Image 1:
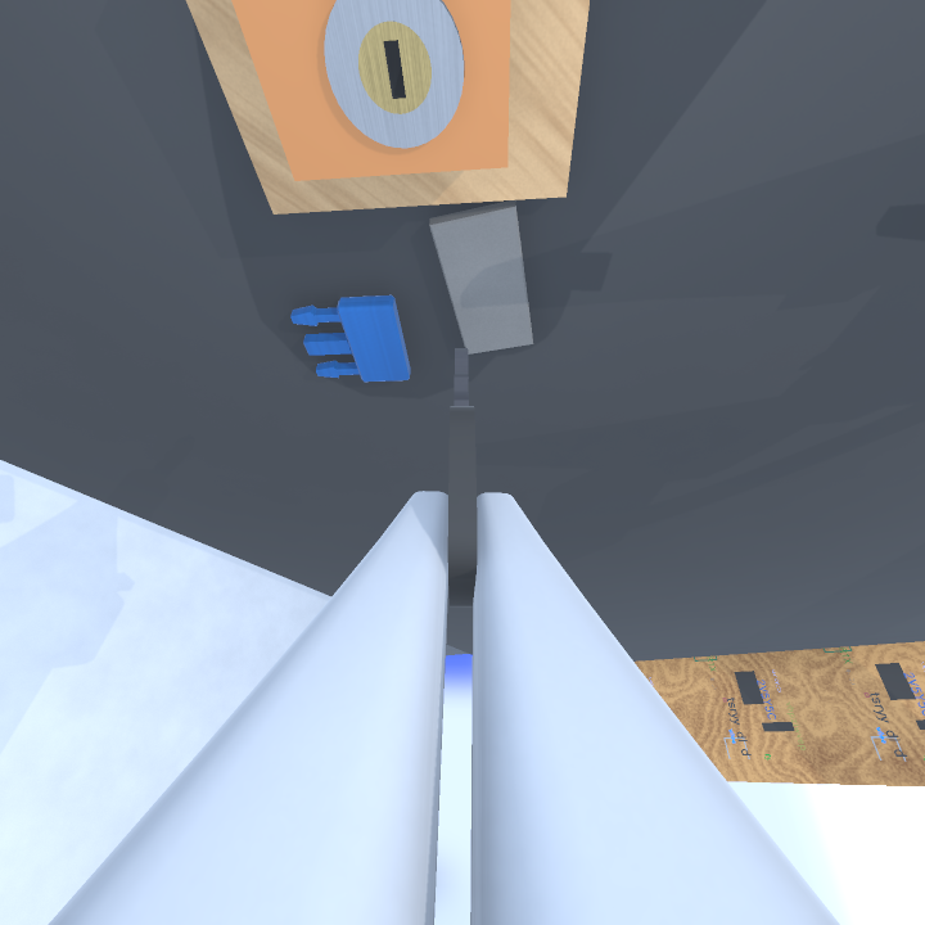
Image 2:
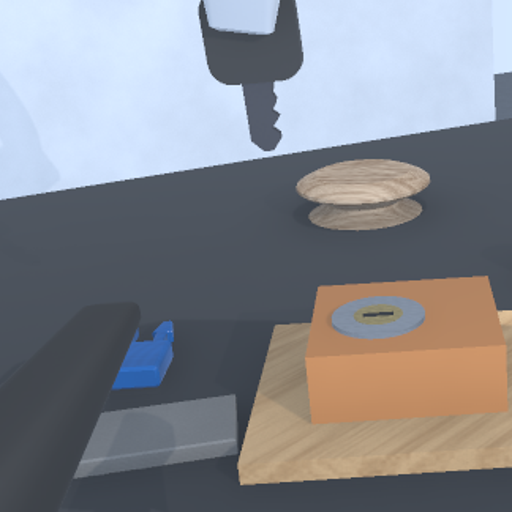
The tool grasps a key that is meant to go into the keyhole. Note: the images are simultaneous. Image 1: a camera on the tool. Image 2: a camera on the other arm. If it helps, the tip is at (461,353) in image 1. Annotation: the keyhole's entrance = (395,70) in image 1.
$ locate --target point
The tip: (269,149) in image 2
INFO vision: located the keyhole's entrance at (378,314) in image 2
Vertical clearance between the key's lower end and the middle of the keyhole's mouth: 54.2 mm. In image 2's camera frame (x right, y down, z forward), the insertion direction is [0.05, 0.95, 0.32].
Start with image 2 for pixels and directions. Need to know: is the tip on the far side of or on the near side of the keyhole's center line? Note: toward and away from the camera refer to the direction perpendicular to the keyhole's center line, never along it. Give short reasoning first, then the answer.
Image 2: tip at (269,149), keyhole at (378,314)
Image 1: tip at (461,353), keyhole at (395,70)
Let g be the gap along the axis, d the offset away from image 2's camera, and s the offset to the right in image 2
s ≈ -25.5 mm
In image 2 it looks 45.0 mm out along the axis: 0.91 g + 0.4 d + 0.02 s = 45.0
In image 1 it looks 22.5 mm across the axis (right is positive): -0.83 d - 0.55 s = 22.5
Solving: g = 54.5 mm, d = -10.2 mm
Answer: Near side
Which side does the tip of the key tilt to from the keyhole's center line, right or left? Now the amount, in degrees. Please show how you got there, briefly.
Tip at (269,149)
20 mm back along its center line: (257,74)
If it were straight, that would be at (261,73)
The difference has a component of 3.8 px left
At about 3.98 px/mm, that's 3.8 / 3.98 = 1.0 mm
Its rear end leans asin(1.0 / 20) = 3° that way, so its tip points right
Answer: 3° right
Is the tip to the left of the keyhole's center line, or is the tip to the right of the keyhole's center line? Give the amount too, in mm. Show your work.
Tip at (269,149), keyhole at (378,314)
Gap along the axis ≈ 54.2 mm
Pushed straight in, it lands at (290,337)
Its miss has a component of 89.9 px left
Scale that way ≈ 3.52 px/mm
Offset = 89.9 / 3.52 = 25.5 mm
Answer: 25.5 mm left
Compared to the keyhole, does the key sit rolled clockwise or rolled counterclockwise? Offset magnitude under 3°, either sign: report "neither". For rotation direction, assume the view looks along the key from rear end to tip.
Clockwise
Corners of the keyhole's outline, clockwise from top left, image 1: (383,41), (398,39), (406,97), (392,98)
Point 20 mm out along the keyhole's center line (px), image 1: (384,112)
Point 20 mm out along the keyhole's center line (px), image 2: (373,250)
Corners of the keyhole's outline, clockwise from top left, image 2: (362,313), (393,311), (393,315), (362,317)
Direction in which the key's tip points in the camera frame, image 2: [0.10, 0.94, 0.33]
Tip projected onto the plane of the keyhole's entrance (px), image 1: (464,195)
